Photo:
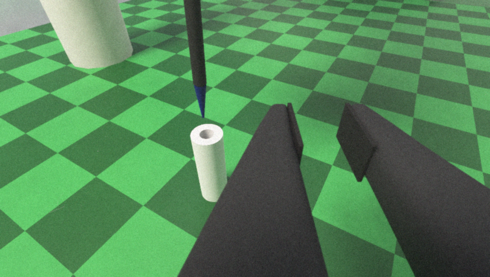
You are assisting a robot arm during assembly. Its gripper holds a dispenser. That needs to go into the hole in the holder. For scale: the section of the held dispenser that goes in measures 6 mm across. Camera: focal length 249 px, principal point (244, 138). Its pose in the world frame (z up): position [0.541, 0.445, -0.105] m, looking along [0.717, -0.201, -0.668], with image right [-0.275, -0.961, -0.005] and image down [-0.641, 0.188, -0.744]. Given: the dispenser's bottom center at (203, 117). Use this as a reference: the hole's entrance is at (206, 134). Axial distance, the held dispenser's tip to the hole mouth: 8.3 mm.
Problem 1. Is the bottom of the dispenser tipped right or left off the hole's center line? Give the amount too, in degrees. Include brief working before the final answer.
Bottom at (203, 117)
50 mm back along its center line: (193, 15)
If it were straight, that would be at (188, 16)
The difference has a component of 5.1 px right
At about 2.55 px/mm, that's 5.1 / 2.55 = 2.0 mm
Its tail end leans asin(2.0 / 50) = 2° that way, so its bottom points left
=> 2 deg left

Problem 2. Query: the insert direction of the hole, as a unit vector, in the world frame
[0.00, 0.00, -1.00]

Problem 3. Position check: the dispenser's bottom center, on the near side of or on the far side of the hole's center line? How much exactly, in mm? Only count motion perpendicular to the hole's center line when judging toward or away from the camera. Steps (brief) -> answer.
Bottom at (203, 117), hole at (206, 134)
Gap along the axis ≈ 8.3 mm
Pushed straight in, it lands at (205, 129)
Its miss has a component of 4.6 px to the far side
Scale that way ≈ 1.17 px/mm
Offset = 4.6 / 1.17 = 3.9 mm
=> 3.9 mm to the far side

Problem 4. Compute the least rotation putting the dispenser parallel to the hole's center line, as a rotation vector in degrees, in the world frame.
[-2, -1, 0]

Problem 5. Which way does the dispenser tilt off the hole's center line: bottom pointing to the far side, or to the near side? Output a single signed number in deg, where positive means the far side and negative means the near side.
-1

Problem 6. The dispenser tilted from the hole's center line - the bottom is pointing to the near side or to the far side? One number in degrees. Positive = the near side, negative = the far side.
+1

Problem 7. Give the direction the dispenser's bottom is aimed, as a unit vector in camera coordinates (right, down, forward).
[-0.03, 0.76, 0.65]

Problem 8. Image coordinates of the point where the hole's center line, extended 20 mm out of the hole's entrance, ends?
(202, 102)

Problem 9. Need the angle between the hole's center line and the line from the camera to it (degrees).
50
